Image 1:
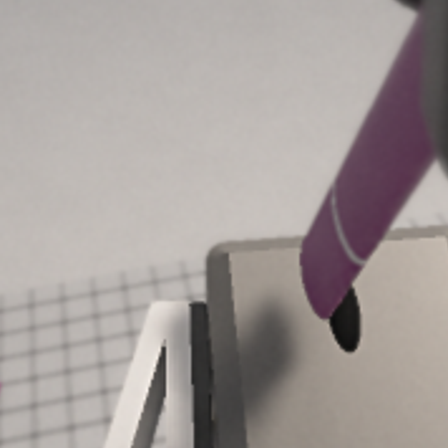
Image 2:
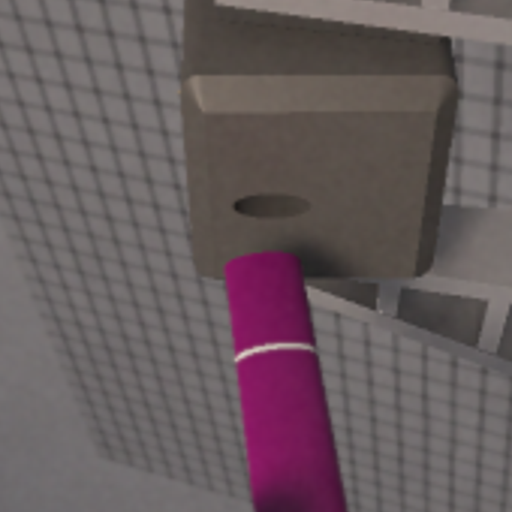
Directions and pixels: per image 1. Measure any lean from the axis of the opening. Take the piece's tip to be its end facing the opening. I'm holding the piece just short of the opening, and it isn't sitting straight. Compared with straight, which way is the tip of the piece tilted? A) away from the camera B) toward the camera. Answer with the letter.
A
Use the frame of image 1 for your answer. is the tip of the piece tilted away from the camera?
yes
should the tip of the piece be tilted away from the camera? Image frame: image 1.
no
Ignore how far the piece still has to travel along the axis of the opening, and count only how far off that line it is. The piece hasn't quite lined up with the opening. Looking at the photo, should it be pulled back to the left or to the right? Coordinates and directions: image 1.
It should be pulled back to the right.
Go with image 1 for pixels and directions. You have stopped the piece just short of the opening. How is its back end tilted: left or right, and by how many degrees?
Right, 7.8°
